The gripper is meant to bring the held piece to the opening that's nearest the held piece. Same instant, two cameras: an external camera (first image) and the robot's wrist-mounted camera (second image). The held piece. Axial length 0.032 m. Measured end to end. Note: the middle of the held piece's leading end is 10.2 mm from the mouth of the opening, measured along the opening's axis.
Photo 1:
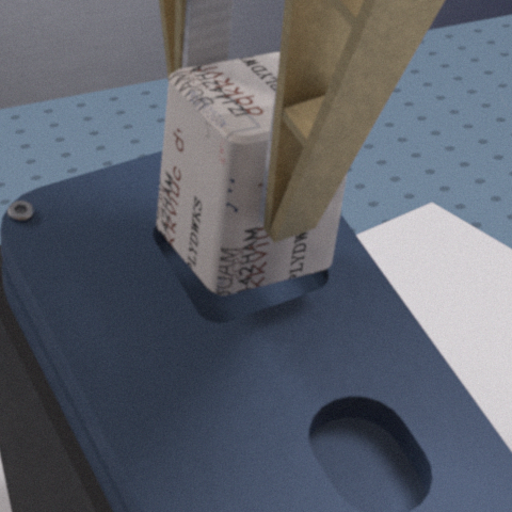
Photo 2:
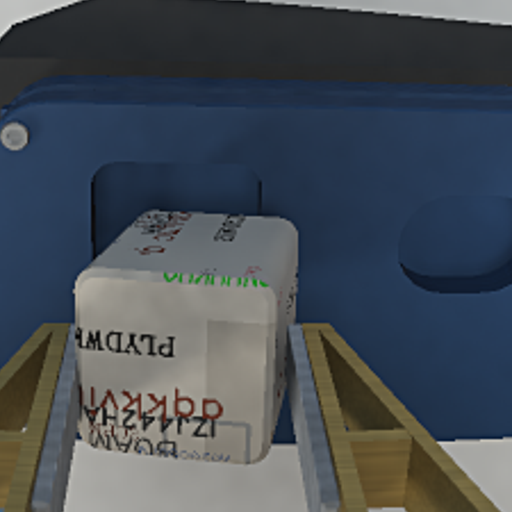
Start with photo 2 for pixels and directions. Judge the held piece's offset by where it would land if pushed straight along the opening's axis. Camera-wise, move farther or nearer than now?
Nearer
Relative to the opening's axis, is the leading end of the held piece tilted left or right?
Right
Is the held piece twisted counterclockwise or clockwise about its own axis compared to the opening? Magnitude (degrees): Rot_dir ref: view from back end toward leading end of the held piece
1° counterclockwise
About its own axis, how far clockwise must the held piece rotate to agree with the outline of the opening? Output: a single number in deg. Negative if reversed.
1
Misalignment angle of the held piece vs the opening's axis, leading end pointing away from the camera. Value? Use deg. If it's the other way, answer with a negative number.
8
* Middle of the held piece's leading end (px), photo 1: [243, 246]
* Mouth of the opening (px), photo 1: [240, 254]
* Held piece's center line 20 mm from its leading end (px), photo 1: [255, 151]
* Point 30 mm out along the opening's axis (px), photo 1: [254, 139]
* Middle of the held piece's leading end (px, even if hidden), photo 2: [215, 291]
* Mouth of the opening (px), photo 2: [175, 242]
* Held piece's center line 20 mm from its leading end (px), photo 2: [189, 338]
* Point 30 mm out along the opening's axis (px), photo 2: [173, 333]
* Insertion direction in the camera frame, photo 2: [0.00, -0.27, 0.96]
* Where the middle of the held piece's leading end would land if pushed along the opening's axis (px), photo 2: [213, 263]
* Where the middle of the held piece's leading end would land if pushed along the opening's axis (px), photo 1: [238, 283]
